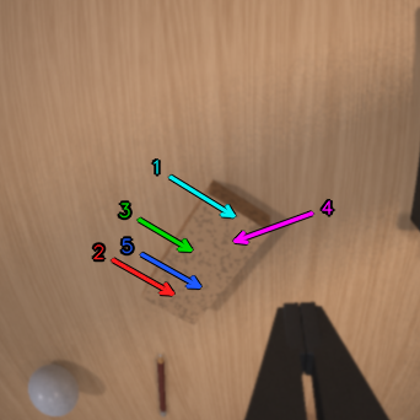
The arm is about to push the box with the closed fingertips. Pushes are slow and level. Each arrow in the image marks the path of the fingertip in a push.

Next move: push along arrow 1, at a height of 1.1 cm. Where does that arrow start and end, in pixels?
From (170, 177) to (233, 215)

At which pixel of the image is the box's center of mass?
(201, 258)

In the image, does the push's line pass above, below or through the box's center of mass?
Above it

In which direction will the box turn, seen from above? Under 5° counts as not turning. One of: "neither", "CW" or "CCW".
CW
